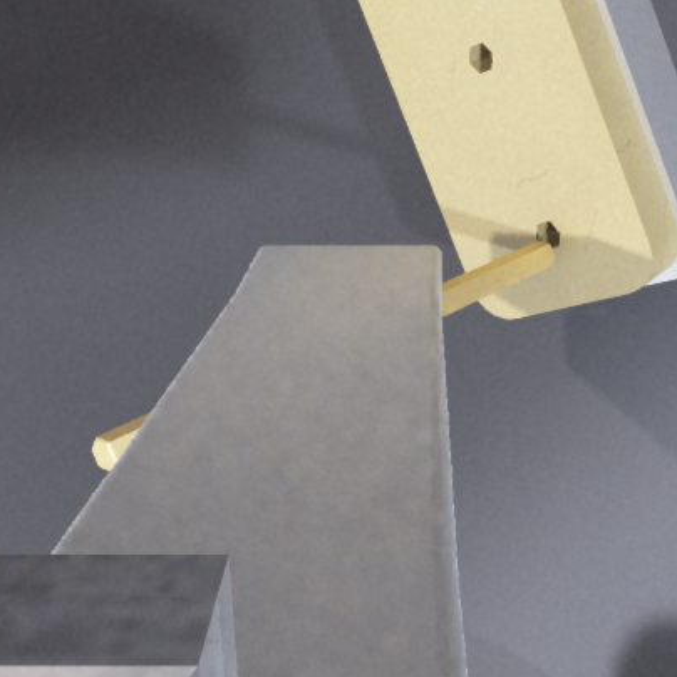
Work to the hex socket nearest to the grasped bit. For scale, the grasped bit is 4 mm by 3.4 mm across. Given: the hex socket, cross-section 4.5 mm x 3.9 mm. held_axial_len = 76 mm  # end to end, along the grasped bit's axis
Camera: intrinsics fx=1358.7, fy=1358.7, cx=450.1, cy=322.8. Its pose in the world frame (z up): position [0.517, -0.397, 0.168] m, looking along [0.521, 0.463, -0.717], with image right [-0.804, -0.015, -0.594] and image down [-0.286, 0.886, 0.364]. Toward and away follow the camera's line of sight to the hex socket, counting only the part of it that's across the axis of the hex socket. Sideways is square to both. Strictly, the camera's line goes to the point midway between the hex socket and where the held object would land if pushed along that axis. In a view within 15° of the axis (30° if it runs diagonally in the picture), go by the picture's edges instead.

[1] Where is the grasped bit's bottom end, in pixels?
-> x=544, y=253
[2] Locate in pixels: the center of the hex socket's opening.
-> x=548, y=235
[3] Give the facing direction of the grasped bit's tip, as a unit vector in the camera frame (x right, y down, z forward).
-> [0.63, -0.30, 0.71]
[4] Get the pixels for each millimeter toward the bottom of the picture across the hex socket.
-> 7.1
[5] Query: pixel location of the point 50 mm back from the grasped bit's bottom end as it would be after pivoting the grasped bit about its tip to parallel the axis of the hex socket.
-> x=304, y=397
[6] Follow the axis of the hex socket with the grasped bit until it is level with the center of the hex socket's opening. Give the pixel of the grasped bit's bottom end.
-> x=551, y=249
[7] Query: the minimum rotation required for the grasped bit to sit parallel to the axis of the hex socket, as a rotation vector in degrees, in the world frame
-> [-3, -3, 0]
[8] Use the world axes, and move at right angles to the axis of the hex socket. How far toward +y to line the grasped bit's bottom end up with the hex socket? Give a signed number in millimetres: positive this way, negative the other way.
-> -2.0
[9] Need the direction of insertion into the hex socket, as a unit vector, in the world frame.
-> [0.00, 0.00, -1.00]
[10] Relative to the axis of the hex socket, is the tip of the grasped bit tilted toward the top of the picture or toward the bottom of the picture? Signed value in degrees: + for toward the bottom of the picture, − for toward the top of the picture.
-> 4
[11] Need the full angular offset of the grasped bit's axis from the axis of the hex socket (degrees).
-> 4°
